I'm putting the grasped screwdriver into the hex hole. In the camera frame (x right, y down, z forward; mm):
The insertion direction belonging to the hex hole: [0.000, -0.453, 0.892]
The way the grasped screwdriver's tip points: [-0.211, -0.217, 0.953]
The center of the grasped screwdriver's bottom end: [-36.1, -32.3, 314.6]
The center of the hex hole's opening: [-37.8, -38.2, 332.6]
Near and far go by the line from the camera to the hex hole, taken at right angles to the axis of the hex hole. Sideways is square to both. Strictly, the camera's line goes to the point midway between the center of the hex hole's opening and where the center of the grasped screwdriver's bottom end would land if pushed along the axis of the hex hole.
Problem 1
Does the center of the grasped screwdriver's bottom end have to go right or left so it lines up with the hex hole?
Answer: left
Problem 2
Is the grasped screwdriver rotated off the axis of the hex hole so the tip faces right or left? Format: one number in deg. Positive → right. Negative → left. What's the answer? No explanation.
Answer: -7
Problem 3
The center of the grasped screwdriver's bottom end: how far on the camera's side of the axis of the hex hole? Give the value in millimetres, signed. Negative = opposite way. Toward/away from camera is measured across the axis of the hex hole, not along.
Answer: 3
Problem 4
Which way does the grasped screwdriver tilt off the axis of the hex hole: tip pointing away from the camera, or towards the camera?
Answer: away
